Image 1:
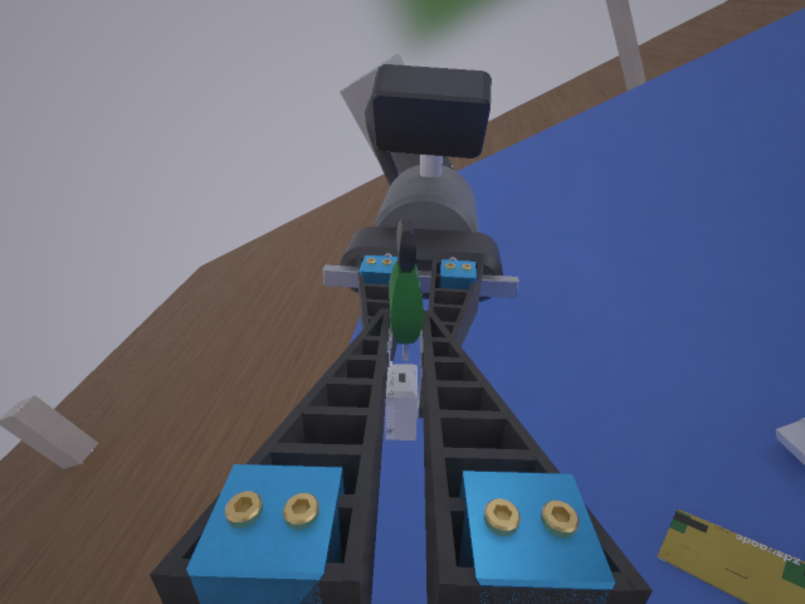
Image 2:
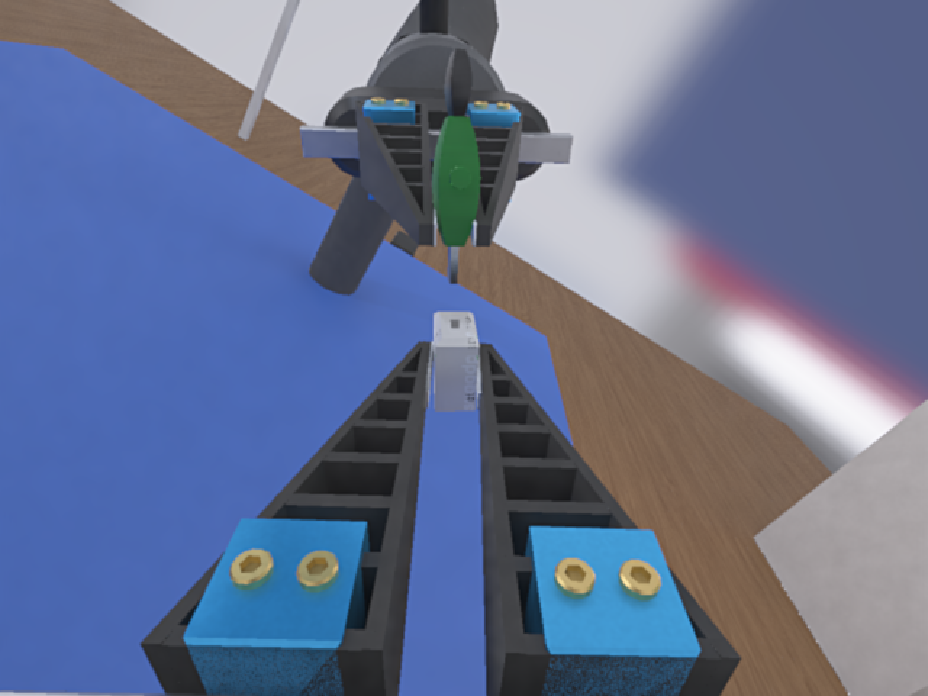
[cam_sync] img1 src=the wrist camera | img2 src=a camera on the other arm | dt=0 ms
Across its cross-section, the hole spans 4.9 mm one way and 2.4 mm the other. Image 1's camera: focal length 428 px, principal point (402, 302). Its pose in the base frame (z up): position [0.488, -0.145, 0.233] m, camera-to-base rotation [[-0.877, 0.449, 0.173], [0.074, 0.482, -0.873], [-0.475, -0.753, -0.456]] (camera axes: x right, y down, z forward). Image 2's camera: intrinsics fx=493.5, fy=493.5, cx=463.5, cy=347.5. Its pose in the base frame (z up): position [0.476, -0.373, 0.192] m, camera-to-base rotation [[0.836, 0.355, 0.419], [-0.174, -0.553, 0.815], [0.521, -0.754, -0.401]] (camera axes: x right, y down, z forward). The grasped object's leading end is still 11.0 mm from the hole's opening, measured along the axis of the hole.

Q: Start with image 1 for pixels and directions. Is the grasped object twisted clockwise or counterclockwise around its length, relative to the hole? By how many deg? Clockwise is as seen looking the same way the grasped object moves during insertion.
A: Unclear from this view: somewhere between 23° clockwise and 13° counterclockwise. I'd look again from closer, or from another side.
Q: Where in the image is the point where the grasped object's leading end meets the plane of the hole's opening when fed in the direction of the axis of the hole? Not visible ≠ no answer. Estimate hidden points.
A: (405, 381)
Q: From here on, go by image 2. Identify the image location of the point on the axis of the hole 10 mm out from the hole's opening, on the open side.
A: (456, 288)
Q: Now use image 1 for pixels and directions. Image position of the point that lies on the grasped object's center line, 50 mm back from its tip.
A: (406, 227)
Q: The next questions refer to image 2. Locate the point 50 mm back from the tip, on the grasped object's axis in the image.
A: (458, 56)
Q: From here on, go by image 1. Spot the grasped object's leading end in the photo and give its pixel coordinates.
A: (405, 355)
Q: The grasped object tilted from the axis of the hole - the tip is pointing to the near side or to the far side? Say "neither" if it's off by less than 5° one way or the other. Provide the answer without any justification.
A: far side
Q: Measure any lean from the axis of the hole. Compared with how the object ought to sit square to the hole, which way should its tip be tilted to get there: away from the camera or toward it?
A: Toward it
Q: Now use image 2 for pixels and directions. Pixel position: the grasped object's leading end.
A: (452, 282)
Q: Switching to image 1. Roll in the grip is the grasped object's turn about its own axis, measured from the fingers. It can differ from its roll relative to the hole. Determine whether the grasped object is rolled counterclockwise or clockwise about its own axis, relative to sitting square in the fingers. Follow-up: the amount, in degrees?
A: Hard to tell from this view: probably between 22° clockwise and 13° counterclockwise. A closer look or another angle would help.
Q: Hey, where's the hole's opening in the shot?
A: (402, 377)
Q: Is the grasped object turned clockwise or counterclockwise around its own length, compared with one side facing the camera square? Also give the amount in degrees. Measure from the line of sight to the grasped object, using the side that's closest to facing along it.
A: Unclear from this view: probably between 11° clockwise and 24° counterclockwise. A closer look or another angle would help.
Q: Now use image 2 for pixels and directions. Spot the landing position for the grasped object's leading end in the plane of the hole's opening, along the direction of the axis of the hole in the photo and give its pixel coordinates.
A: (451, 320)
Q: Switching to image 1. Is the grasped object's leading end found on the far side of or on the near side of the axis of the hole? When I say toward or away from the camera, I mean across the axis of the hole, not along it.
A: near side
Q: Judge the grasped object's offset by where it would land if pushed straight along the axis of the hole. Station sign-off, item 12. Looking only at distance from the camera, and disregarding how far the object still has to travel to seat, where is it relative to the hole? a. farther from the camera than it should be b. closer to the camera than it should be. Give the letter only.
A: b
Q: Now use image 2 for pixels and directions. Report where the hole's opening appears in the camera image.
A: (455, 323)
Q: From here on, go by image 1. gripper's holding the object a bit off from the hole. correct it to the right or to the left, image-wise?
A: to the left
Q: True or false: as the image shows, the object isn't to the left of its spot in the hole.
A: True
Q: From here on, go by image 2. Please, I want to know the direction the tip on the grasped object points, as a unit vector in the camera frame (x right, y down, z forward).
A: [-0.04, 0.94, 0.34]
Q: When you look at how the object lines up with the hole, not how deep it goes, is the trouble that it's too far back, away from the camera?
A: Yes
